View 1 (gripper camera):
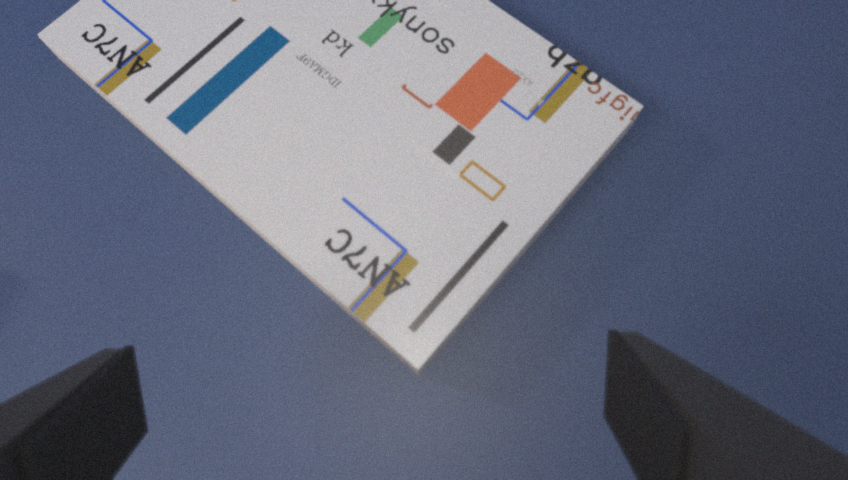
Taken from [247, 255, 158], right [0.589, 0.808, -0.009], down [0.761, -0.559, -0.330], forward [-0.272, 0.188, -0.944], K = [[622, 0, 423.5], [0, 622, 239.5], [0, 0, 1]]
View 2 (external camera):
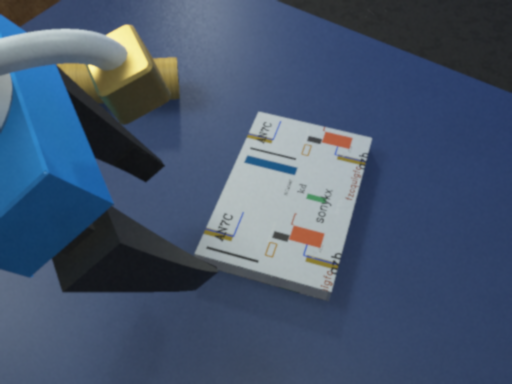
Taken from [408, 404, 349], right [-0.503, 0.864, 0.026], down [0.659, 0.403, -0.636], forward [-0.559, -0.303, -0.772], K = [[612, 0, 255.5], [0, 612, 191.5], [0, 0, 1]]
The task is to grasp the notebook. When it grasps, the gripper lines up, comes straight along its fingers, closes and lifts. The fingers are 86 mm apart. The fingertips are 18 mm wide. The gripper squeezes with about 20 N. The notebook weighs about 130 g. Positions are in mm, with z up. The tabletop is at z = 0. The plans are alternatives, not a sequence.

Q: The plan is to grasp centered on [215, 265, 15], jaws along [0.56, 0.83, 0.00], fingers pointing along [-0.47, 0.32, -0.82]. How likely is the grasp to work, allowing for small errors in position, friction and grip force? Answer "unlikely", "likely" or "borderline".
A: unlikely

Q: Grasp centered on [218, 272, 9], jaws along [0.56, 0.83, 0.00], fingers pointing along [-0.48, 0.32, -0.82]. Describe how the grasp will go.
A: It slips out of the fingers as they lift.
